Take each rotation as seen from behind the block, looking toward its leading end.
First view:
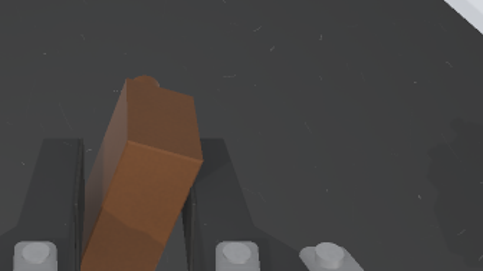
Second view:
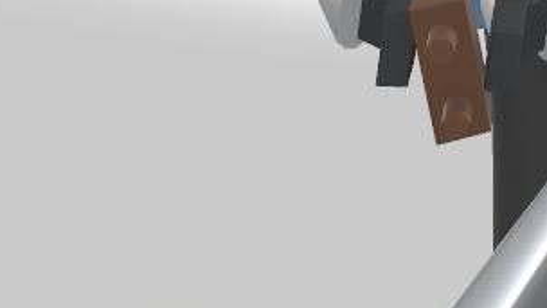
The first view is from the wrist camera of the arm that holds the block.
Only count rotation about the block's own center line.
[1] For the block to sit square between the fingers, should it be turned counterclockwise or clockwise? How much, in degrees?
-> counterclockwise, 18 degrees
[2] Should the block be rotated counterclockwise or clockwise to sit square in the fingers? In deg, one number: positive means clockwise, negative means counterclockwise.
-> -18
